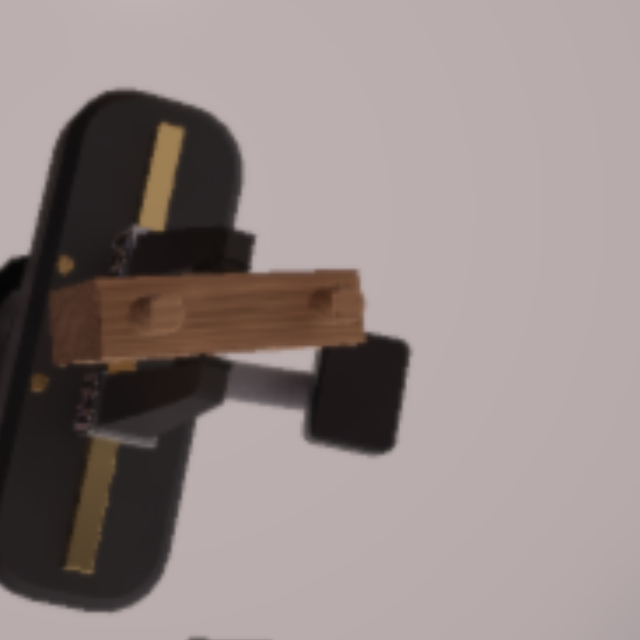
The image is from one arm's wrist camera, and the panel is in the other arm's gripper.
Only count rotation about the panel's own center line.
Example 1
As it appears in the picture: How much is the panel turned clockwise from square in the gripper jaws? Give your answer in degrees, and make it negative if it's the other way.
-17

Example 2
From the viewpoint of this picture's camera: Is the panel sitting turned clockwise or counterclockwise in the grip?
counterclockwise

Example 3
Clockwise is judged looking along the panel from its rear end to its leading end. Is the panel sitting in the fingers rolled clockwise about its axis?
yes

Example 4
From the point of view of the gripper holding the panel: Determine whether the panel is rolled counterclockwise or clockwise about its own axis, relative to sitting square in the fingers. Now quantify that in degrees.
clockwise, 17°

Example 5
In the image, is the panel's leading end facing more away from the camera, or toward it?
toward
